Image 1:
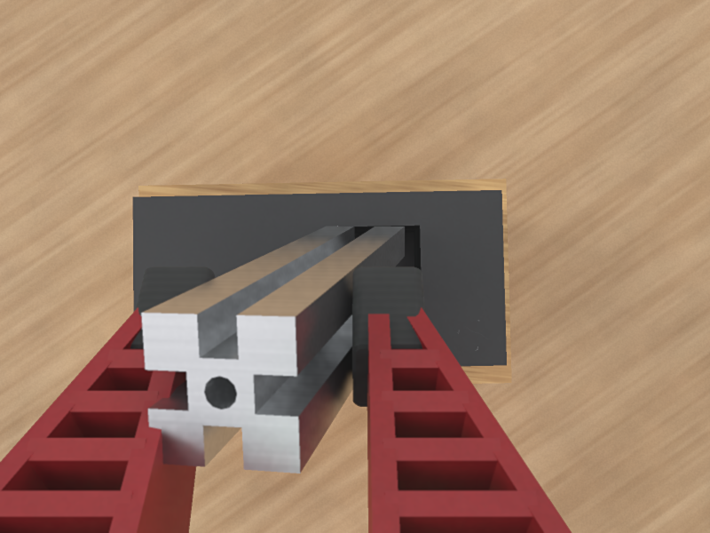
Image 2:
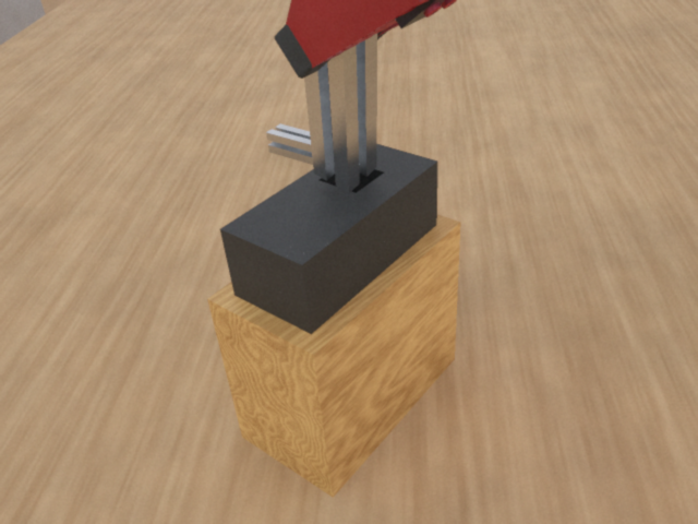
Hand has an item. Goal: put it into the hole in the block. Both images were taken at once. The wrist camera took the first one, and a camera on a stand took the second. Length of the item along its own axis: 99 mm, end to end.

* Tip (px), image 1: x=365, y=265
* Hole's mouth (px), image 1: x=378, y=268
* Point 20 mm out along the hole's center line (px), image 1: x=381, y=264
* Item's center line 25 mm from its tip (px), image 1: x=344, y=284
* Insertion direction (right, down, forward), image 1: [0.00, 0.04, 1.00]
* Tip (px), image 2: x=345, y=170
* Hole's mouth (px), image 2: x=351, y=176
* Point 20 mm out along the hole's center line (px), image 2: x=348, y=135
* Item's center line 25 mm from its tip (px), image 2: x=343, y=127
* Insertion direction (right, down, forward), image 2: [0.07, 0.80, 0.60]
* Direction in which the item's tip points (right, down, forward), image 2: [0.03, 0.59, 0.80]
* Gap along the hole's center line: 5 mm
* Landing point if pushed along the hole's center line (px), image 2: x=346, y=179
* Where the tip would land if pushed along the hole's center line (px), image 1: x=365, y=266

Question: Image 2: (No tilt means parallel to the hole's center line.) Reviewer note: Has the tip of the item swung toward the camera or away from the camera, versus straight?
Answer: The tip has swung 17° away from the camera.

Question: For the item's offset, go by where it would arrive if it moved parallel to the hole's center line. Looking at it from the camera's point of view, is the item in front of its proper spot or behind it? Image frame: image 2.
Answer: front

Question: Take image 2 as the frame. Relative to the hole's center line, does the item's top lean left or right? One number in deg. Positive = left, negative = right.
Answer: -1

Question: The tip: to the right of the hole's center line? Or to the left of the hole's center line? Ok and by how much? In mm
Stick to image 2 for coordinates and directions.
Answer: 3 mm left

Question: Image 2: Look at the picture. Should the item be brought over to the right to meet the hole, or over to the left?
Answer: right

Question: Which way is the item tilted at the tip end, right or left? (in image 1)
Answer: Right

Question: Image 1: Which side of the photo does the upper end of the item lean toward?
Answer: The left.
